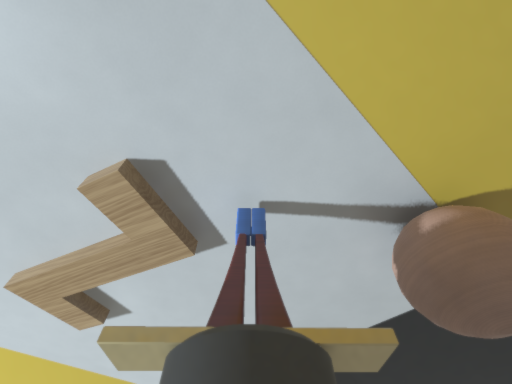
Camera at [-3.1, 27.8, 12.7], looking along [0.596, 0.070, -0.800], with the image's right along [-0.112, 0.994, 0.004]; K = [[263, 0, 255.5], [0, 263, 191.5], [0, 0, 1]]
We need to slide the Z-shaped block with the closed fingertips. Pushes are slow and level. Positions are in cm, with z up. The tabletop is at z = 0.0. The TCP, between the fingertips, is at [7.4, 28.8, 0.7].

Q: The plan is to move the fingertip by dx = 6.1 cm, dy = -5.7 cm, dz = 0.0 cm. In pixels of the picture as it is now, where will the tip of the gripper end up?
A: [164, 269]

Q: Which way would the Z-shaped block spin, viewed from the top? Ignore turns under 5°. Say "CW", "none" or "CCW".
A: CW
